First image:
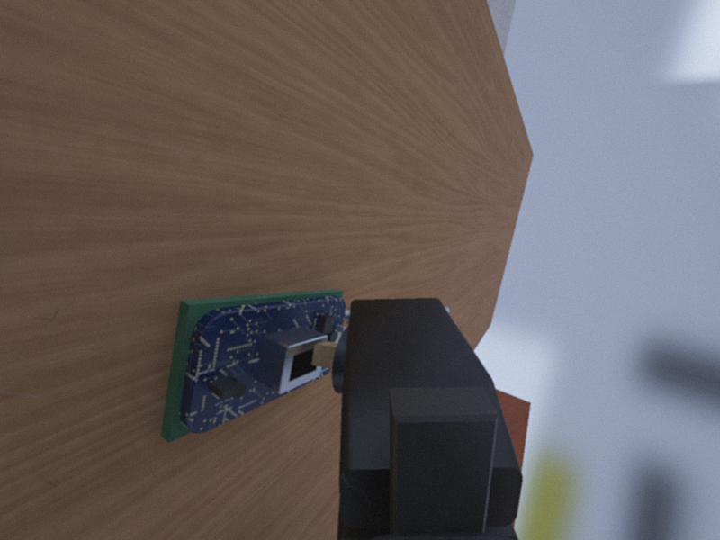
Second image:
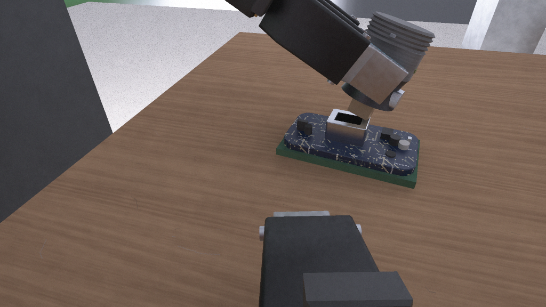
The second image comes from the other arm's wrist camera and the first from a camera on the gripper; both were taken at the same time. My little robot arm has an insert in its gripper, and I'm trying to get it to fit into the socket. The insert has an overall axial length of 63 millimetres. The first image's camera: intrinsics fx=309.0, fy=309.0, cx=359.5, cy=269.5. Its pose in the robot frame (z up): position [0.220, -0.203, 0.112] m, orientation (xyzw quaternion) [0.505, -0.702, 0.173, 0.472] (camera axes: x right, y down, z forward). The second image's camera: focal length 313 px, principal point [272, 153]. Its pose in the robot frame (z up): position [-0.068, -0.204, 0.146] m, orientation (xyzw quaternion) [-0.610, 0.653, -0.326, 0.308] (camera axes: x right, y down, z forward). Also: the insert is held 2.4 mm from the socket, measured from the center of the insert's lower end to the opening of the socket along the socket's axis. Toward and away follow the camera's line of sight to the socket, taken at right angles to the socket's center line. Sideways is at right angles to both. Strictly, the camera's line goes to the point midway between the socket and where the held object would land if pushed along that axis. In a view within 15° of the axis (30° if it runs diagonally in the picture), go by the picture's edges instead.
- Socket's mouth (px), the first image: [305, 363]
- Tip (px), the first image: [319, 352]
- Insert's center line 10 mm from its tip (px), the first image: [340, 356]
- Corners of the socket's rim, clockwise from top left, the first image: [294, 355], [320, 347], [315, 369], [289, 380]
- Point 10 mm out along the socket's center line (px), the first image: [323, 372]
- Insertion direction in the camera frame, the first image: [-0.84, -0.23, 0.49]
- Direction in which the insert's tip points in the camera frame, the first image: [-0.96, -0.10, 0.28]
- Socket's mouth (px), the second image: [348, 118]
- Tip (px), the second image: [358, 113]
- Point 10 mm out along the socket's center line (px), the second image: [351, 105]
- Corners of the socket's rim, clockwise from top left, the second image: [338, 112], [363, 117], [360, 124], [334, 119]
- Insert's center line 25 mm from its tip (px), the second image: [374, 81]
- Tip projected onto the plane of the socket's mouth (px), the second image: [358, 116]
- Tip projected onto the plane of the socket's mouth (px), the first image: [315, 350]

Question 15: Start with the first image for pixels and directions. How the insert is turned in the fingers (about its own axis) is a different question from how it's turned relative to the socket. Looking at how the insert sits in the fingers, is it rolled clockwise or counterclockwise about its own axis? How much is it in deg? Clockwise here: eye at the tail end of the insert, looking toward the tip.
26° clockwise

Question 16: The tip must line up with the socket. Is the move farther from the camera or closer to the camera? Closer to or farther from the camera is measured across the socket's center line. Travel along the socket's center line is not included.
Closer

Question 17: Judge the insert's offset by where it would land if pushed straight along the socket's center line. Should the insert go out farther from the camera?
No

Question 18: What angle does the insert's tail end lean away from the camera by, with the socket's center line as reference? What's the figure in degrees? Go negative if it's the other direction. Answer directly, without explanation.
9

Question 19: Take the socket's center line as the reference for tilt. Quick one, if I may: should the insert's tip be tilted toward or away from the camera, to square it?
Away

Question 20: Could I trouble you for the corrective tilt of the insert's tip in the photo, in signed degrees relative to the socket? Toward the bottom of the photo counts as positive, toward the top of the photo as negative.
-13°

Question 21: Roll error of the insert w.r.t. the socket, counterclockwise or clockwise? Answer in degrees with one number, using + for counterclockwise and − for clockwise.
-11
